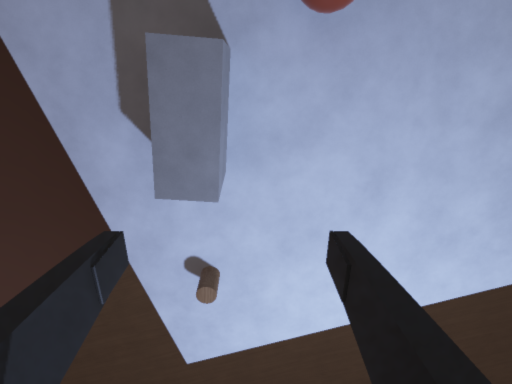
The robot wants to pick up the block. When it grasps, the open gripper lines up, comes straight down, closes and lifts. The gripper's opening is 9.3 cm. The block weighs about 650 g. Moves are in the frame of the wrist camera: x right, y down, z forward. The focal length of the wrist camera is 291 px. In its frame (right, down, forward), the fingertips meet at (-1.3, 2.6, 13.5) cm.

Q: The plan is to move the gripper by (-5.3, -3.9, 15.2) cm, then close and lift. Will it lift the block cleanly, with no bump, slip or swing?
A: No.

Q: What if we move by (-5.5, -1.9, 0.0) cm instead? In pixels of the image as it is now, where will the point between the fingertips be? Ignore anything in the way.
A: (109, 206)

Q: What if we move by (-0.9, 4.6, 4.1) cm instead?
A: (220, 309)

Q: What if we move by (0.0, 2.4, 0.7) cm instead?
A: (229, 294)
